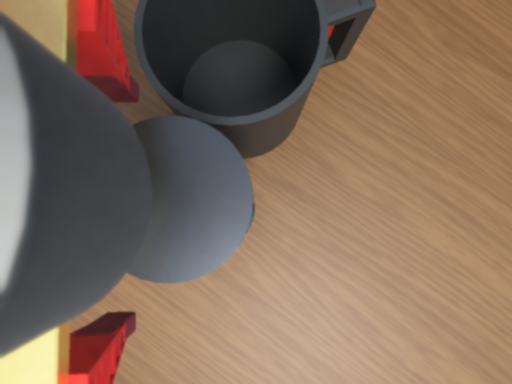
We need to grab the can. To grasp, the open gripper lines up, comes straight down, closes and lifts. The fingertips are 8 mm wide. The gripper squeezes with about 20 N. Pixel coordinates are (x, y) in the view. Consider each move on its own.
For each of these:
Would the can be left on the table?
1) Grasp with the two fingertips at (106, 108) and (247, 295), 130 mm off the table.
No.
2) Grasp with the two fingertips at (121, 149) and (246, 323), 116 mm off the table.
No.
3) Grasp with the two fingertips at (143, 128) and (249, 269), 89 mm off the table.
No.
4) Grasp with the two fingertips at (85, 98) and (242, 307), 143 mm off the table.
Yes.
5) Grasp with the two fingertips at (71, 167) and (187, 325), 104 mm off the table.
Yes.
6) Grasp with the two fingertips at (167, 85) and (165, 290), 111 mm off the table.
No.
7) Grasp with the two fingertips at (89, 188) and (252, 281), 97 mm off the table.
No.
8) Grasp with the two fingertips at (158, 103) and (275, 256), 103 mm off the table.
No.
